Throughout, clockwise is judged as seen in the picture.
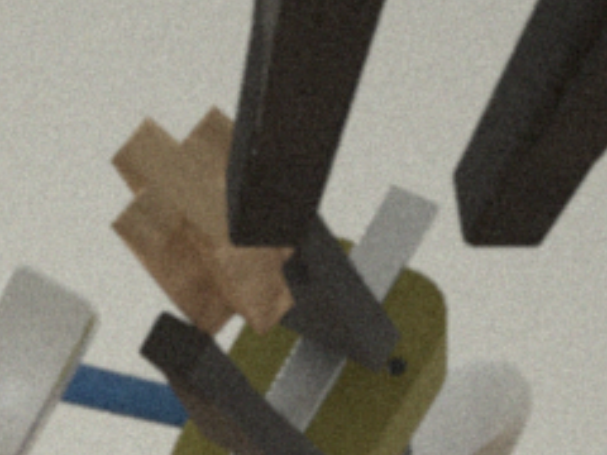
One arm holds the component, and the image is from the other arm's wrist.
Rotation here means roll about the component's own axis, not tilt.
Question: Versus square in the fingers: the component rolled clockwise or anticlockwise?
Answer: clockwise

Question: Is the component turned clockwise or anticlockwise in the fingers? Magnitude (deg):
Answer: clockwise, 14°
